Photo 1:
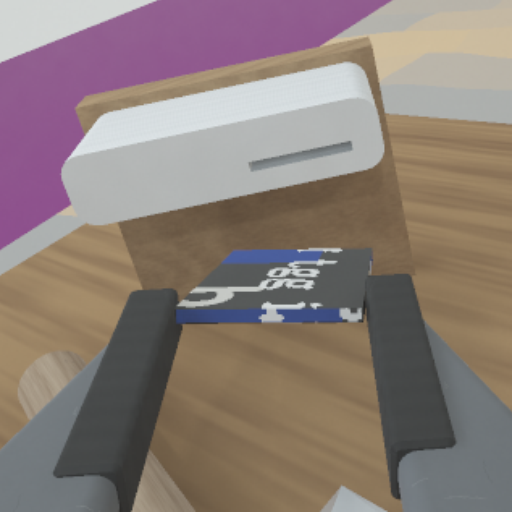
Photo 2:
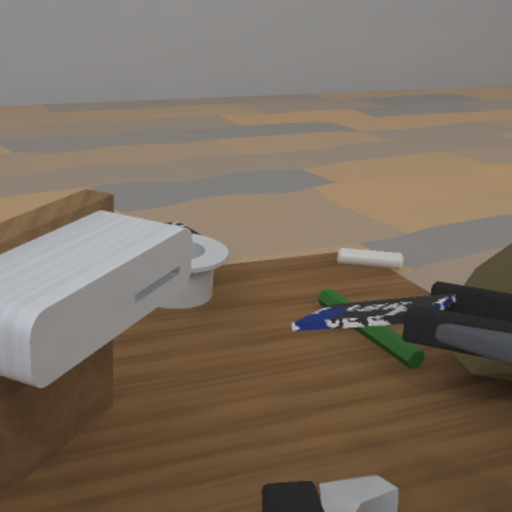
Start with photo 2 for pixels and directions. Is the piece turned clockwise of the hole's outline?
Yes.
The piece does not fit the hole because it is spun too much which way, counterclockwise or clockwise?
clockwise
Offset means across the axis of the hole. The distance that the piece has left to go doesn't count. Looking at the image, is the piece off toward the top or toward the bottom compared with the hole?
It's off toward the top of the image.
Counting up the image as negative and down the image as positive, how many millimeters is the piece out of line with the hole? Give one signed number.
-1 mm
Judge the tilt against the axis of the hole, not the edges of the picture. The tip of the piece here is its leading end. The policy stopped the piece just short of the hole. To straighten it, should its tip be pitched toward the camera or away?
Its tip should be pitched toward the camera.
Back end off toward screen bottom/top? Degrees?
Toward screen top, 16°
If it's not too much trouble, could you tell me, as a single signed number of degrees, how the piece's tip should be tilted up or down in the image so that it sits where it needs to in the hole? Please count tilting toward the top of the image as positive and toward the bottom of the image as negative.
+16°
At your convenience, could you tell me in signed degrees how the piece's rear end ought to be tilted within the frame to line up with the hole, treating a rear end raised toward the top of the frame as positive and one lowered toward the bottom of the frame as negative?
-16°
